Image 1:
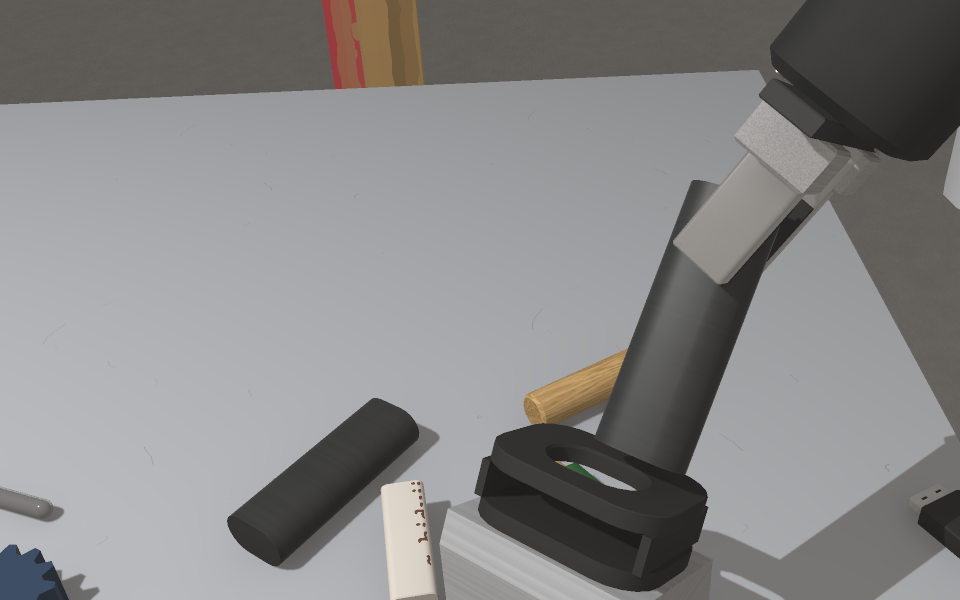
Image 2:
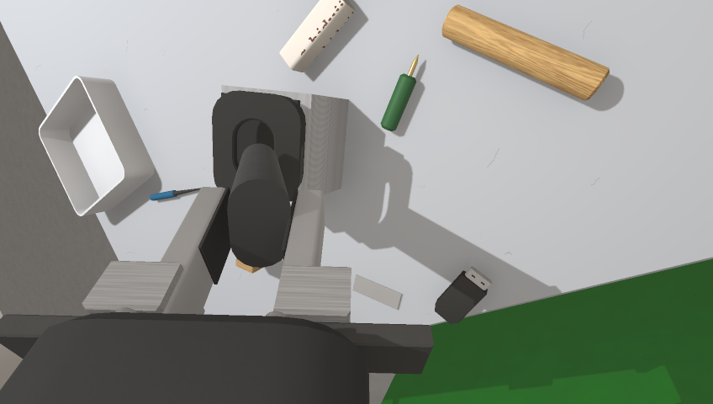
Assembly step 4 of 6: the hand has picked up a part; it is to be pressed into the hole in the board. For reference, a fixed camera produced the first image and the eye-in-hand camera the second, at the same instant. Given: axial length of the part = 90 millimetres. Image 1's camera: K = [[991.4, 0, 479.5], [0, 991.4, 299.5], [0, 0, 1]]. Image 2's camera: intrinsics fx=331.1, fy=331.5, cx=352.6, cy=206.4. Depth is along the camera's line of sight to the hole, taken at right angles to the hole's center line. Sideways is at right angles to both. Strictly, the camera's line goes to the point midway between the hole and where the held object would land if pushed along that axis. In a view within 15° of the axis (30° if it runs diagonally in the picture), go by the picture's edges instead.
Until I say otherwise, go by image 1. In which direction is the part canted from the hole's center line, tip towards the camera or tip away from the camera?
towards
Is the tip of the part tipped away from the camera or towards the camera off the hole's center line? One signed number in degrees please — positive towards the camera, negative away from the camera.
13
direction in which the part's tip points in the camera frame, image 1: [-0.35, 0.94, 0.01]
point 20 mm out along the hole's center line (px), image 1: (613,408)
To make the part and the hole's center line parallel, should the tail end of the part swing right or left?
left
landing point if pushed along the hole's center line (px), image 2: (263,168)
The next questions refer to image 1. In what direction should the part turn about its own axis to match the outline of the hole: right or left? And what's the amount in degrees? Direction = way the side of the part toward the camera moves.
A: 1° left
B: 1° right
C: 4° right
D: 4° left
D
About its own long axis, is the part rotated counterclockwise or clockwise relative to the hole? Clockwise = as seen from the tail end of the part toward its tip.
counterclockwise
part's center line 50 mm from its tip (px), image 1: (694,311)
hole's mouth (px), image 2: (253,150)
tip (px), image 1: (639,455)
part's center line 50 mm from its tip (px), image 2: (260,193)
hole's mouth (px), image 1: (597,465)
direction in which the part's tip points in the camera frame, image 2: [-0.26, -0.30, 0.92]
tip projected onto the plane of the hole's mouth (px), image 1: (633,475)
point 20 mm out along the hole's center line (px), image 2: (243,154)
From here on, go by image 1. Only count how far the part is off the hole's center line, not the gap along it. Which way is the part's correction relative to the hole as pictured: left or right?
Left
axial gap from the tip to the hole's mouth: 7.0 mm
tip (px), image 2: (260,170)
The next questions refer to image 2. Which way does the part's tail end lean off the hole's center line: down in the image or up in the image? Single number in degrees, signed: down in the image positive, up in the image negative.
8
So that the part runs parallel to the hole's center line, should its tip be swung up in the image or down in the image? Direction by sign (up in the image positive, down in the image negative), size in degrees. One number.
-8
